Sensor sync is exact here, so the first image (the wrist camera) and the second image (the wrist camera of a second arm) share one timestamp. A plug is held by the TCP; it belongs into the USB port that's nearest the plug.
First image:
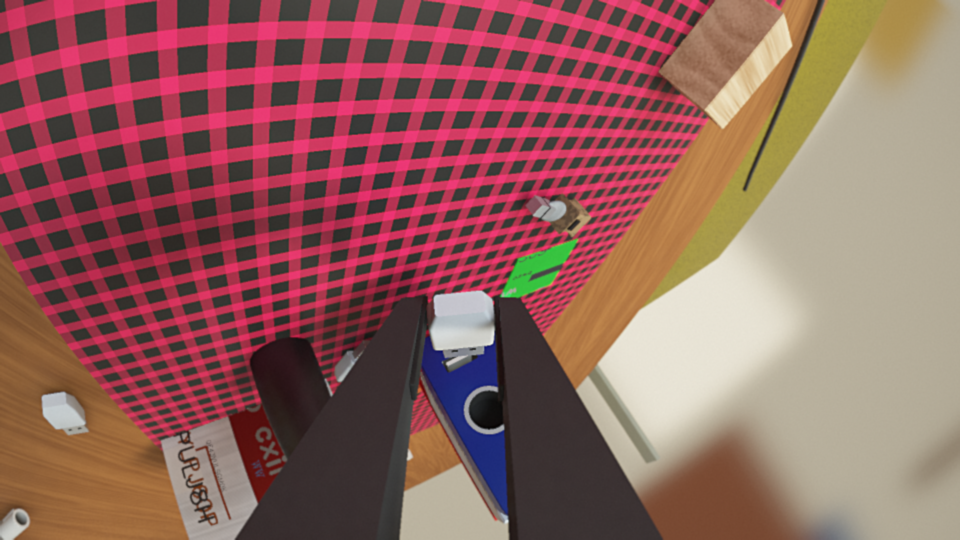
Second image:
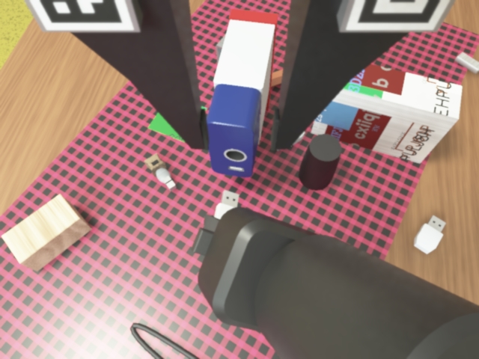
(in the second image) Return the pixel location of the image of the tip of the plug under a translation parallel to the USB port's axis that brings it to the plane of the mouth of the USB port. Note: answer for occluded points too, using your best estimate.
[236, 165]
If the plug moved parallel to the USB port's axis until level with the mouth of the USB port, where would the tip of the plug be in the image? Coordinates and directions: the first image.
[464, 372]
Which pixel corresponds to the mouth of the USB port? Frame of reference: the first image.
[460, 359]
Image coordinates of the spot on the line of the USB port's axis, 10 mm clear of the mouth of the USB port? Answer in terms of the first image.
[459, 350]
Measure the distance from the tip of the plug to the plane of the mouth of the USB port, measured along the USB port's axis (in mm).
24 mm
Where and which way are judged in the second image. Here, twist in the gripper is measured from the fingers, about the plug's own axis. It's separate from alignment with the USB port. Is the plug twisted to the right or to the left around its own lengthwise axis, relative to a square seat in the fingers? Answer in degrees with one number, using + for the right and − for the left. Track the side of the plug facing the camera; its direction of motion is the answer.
-6
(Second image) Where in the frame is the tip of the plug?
[231, 193]
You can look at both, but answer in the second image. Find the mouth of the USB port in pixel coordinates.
[235, 168]
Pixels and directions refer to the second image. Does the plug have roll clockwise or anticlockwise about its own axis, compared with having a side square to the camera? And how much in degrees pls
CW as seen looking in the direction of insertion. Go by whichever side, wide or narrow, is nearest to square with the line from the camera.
Unclear from this view: somewhere between 22° clockwise and 9° anticlockwise. A closer look or another angle would help.
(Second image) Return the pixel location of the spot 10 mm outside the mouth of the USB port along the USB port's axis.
[233, 179]
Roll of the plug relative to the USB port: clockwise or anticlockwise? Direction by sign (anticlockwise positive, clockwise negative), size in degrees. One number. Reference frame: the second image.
-23
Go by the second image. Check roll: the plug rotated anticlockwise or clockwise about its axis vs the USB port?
clockwise
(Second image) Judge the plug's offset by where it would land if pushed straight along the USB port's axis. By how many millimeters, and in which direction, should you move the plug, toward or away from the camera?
5 mm away from the camera
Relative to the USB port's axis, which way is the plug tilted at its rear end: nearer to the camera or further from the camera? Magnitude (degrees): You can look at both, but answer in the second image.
nearer, 1°
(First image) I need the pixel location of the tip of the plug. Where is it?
[463, 349]
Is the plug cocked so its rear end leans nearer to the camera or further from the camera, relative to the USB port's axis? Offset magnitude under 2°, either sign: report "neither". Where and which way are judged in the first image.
neither
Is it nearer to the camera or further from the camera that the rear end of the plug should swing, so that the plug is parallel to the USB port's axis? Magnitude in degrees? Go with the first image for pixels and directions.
further, 1°
